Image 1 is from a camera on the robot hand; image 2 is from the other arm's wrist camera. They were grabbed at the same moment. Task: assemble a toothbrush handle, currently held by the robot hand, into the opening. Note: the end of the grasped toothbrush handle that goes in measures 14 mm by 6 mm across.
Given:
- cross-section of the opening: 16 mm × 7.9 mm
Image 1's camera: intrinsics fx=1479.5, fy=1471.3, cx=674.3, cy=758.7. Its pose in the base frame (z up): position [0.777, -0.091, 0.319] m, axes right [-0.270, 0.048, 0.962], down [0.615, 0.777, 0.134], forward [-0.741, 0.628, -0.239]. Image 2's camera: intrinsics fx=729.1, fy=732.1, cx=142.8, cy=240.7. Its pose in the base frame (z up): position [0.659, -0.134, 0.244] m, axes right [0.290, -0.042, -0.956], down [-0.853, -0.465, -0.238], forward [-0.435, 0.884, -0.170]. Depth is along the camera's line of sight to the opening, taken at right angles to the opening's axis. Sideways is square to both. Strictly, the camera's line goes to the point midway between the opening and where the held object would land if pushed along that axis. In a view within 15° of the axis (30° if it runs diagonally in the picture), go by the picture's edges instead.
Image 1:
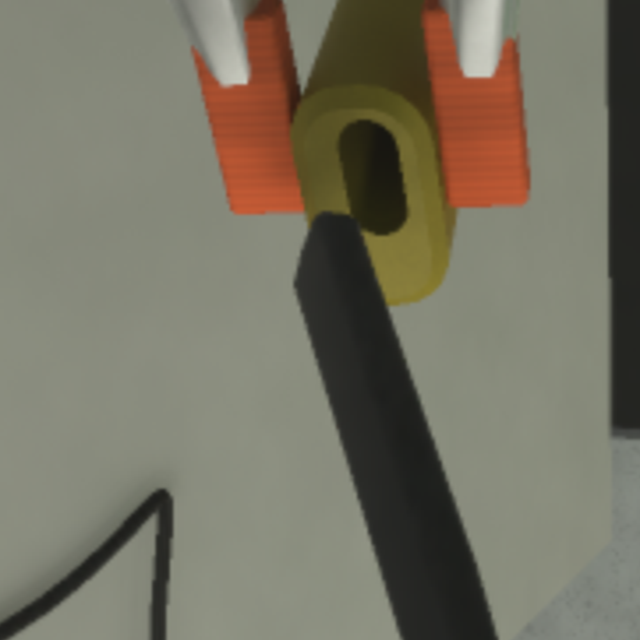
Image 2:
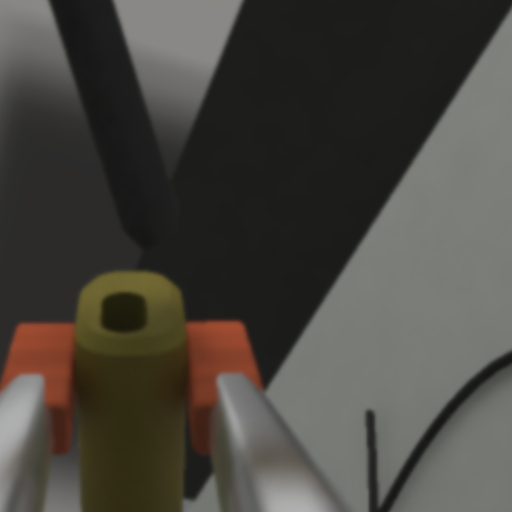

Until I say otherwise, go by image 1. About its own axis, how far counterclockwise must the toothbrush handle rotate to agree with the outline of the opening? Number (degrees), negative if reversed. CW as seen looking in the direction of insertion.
29

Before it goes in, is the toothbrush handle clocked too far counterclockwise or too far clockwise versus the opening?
clockwise

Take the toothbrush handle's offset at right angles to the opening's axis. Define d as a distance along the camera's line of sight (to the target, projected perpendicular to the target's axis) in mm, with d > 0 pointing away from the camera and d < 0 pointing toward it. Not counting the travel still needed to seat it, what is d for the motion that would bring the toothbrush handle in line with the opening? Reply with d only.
-4.5

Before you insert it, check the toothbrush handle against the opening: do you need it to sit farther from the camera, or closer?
Closer

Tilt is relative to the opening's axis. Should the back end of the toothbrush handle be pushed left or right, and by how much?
Left, 21°

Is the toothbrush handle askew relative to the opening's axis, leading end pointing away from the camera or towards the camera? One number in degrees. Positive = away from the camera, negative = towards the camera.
-5

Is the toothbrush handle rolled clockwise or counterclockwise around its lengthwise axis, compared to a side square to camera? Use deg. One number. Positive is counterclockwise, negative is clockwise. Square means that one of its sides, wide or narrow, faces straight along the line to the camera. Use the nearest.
-33
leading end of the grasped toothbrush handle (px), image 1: (320, 238)
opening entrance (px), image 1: (373, 179)
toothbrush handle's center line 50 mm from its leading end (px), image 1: (412, 522)
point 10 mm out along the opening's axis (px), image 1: (364, 214)
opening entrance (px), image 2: (124, 311)
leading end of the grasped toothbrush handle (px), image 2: (158, 242)
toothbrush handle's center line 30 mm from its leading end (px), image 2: (103, 68)
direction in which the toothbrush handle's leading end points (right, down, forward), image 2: [0.30, 0.95, 0.12]
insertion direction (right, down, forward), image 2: [0.00, 0.94, 0.35]
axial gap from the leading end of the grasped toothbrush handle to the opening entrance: 11.7 mm
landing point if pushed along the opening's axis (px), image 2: (157, 305)
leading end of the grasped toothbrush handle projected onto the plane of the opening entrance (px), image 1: (332, 196)
